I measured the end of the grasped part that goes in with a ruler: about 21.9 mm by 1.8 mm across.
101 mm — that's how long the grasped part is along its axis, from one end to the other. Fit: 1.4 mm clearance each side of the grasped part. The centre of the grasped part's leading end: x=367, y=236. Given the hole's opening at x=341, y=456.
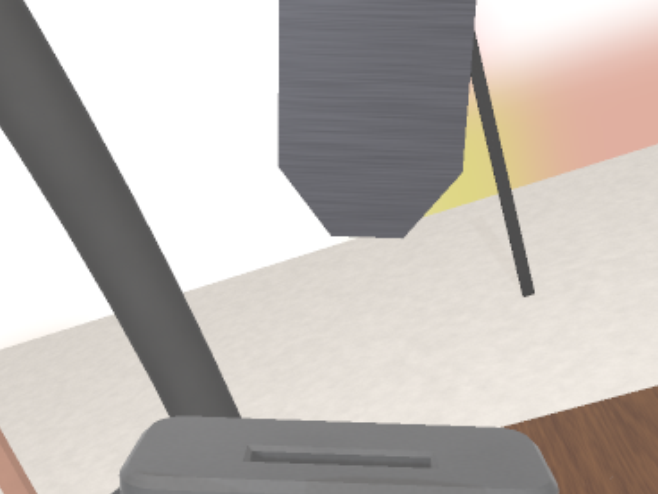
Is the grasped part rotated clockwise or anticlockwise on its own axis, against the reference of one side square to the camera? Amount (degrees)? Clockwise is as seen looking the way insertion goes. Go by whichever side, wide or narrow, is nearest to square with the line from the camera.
anticlockwise, 1°
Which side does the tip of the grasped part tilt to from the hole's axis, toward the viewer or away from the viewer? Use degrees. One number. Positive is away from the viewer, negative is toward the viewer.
0
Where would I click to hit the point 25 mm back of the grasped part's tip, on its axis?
x=376, y=11
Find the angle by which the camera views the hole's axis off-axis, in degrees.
67°
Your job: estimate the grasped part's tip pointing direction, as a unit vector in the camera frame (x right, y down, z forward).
[-0.03, 0.93, 0.36]
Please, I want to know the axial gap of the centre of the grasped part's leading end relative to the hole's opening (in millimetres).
30 mm
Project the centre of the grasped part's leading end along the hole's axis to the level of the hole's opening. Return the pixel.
x=357, y=458
